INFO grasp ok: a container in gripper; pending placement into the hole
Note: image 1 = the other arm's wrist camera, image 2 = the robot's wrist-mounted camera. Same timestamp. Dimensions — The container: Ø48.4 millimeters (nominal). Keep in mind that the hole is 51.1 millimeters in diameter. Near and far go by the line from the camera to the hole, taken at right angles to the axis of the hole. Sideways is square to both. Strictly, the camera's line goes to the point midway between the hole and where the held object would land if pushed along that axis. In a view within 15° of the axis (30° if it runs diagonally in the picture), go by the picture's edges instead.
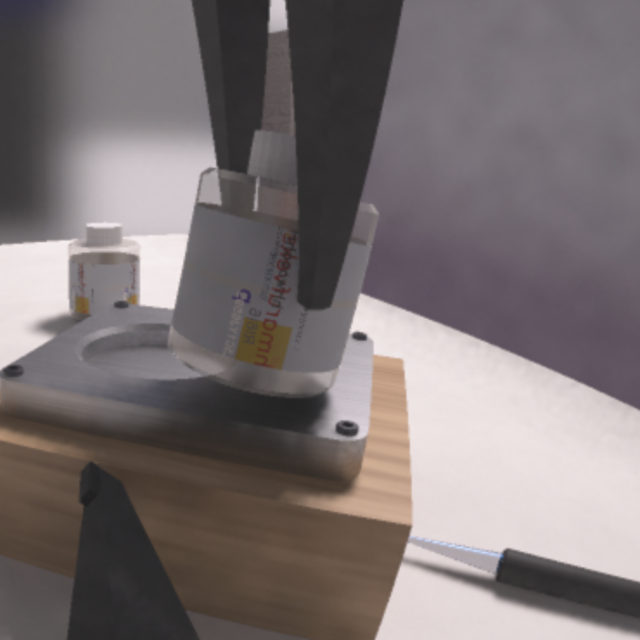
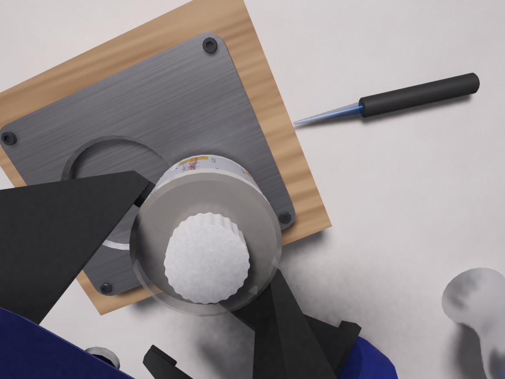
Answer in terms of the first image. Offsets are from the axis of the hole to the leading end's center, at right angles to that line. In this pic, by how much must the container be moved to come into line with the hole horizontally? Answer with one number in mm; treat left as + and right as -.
+27.9 mm

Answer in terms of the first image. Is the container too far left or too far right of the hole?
right

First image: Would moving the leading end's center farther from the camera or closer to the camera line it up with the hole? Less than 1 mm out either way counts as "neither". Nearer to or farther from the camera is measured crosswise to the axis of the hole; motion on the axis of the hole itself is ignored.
farther

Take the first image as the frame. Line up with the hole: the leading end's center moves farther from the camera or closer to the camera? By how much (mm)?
27.1 mm farther

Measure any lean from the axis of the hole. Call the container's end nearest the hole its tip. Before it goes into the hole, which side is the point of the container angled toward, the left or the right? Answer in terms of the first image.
It's angled toward the left.

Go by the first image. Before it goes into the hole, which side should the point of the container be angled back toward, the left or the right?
It should be angled back toward the right.

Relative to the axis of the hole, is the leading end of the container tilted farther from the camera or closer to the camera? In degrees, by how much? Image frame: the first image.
2° closer

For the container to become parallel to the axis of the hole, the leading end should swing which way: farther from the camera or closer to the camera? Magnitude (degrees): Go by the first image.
2° farther
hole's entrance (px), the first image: (159, 347)
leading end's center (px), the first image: (250, 365)
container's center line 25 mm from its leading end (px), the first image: (271, 278)
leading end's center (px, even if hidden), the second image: (207, 208)
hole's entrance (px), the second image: (122, 195)
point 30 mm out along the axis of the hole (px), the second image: (98, 222)
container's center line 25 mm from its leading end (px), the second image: (207, 225)
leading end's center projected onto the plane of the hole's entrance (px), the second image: (208, 203)
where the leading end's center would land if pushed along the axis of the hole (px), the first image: (248, 384)
